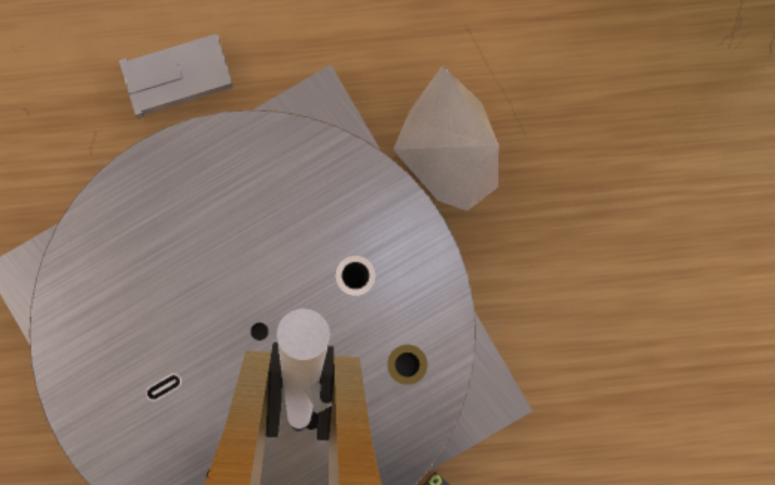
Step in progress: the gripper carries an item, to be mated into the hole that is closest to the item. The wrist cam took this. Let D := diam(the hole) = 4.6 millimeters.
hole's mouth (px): [311, 420]
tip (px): [298, 423]
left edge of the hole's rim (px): [302, 420]
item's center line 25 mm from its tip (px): [299, 403]
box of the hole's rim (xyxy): [302, 411, 320, 429]
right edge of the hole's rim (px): [320, 420]
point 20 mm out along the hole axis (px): [312, 424]
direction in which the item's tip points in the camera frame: [-0.01, 0.22, 0.97]
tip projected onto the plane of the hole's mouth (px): [298, 423]

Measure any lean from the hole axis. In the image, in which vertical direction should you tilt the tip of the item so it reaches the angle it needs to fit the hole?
Up

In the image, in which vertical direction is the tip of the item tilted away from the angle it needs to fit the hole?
Down

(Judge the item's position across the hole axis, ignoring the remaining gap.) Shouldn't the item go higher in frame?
Yes

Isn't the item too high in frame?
No

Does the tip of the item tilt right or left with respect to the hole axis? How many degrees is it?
left, 0.7°
